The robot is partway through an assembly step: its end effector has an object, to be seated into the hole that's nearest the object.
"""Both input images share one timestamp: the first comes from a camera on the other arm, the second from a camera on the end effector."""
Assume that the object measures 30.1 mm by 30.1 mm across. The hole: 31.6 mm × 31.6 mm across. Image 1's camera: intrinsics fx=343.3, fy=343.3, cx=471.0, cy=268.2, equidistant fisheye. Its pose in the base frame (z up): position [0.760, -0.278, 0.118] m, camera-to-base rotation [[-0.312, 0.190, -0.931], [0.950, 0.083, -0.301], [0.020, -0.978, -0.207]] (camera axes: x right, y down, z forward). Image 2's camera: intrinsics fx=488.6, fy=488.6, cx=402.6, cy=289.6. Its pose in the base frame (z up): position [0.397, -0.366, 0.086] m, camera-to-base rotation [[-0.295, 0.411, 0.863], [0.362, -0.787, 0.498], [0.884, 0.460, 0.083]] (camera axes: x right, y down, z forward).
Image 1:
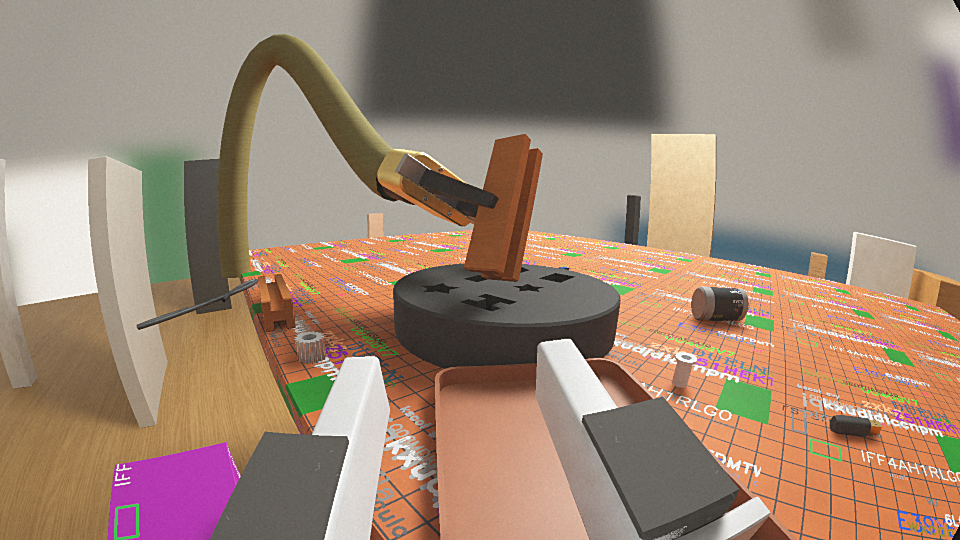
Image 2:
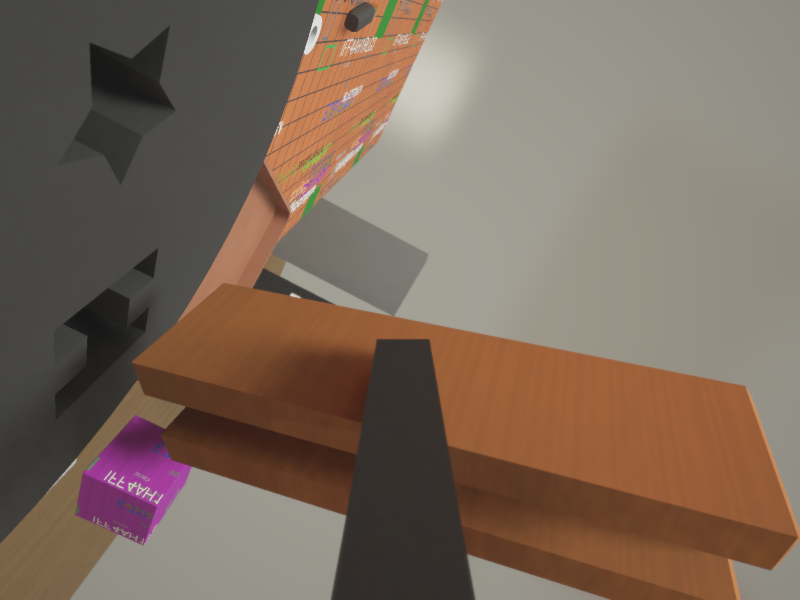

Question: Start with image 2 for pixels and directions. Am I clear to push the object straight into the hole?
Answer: No. Swing the object's rear end 9° toward the bottom of the picture and 24° further from the camera, pivoting on its leading end. Move the object 1 mm toward the bottom of the picture and 1 mm nearer to the camera. Then guide it straight in.
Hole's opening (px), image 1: (488, 301)
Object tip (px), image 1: (491, 275)
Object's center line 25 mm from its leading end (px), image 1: (498, 244)
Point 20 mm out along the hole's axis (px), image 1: (489, 276)
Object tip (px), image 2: (194, 367)
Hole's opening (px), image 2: (108, 331)
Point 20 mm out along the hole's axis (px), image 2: (188, 370)
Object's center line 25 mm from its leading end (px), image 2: (287, 391)
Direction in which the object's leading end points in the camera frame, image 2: [-0.95, -0.17, 0.26]
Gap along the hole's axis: 21 mm
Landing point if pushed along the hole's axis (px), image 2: (112, 328)
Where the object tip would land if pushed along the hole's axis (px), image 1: (490, 302)
